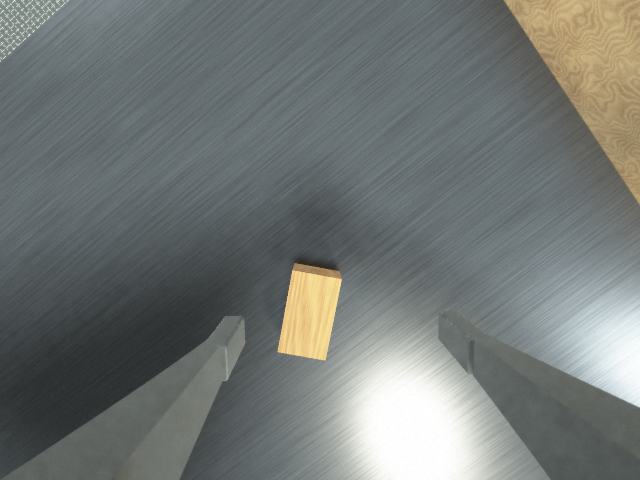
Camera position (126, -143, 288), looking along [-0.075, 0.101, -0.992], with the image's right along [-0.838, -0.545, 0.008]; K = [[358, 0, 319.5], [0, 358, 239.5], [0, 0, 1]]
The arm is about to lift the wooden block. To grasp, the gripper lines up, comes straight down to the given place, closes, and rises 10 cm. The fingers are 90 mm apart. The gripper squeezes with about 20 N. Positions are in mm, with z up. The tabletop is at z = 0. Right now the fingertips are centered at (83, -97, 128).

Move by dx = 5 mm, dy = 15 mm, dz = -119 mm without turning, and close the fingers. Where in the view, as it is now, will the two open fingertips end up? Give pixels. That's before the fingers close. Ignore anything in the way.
(258, 286) and (371, 283)

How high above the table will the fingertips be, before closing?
9 mm

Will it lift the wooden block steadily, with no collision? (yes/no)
yes

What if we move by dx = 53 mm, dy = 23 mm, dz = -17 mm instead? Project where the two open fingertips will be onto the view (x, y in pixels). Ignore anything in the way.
(137, 299) and (315, 295)

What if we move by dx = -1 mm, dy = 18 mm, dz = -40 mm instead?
(243, 330) and (398, 327)

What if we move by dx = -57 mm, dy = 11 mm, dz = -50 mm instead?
(330, 361) and (475, 358)

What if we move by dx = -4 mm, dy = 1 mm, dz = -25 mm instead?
(259, 318) and (427, 314)

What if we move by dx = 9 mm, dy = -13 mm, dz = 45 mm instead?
(216, 334) and (484, 328)

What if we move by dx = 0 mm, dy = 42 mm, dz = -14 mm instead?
(207, 385) and (381, 381)

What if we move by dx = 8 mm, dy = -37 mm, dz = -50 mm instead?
(282, 240) and (434, 236)

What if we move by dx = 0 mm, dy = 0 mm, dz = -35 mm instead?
(257, 306) and (417, 302)
